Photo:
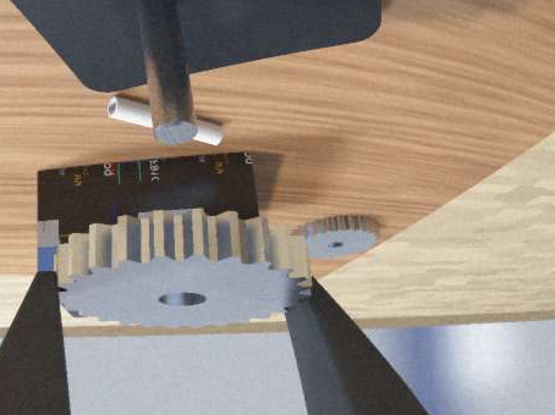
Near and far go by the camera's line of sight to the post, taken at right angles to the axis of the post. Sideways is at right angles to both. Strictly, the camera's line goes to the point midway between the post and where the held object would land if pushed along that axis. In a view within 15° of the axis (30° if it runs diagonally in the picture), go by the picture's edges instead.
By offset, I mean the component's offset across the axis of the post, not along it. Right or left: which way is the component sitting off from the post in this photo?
left
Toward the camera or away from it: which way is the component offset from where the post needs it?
Away
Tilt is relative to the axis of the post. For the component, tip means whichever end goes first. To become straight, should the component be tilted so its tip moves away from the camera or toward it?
It should be tilted so its tip moves toward the camera.
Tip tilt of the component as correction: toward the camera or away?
As correction, the tip should be tilted 2.4° toward the camera.
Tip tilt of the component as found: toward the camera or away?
As found, the tip is tilted 2.4° away from the camera.
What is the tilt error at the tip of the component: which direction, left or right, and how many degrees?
Right, 1.9°
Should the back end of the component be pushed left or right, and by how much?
Right, 1.9°
